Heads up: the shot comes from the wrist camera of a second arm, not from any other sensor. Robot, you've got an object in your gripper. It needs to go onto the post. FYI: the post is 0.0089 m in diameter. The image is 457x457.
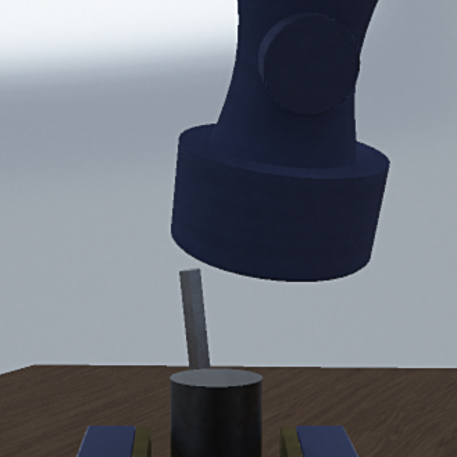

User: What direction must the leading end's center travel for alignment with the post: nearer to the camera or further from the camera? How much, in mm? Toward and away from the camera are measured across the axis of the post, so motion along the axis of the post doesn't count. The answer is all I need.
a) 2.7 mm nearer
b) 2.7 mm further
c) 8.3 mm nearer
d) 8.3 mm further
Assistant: d
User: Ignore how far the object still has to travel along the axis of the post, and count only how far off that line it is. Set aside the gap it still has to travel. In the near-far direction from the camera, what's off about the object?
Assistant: It's too near the camera.
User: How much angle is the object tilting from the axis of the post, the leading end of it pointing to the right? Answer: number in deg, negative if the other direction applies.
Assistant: -7
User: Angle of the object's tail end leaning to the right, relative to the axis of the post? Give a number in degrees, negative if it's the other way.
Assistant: +7
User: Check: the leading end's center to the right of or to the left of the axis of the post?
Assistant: right
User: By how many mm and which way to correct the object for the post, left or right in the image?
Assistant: 4.8 mm left
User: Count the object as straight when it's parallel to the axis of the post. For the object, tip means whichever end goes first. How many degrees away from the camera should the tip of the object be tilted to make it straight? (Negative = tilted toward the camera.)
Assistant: -19°
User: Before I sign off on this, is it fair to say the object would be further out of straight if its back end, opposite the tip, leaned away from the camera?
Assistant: No
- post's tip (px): (216, 377)
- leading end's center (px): (269, 243)
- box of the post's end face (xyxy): [170, 368, 262, 386]
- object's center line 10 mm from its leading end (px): (287, 123)
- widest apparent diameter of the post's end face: 92 px
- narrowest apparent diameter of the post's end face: 18 px
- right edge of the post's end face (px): (262, 377)
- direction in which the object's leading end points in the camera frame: [-0.09, 0.89, 0.44]
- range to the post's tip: 7.7 cm
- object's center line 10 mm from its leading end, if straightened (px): (270, 120)
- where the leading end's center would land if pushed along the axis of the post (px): (268, 396)
